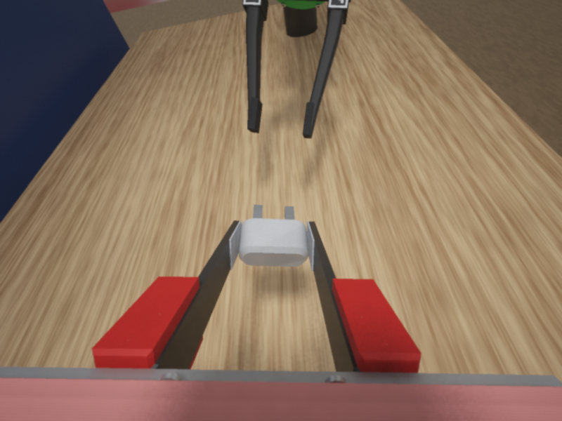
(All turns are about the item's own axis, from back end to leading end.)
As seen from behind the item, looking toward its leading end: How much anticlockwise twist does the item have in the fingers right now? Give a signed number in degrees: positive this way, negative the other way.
-5
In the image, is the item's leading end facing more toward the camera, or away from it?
away
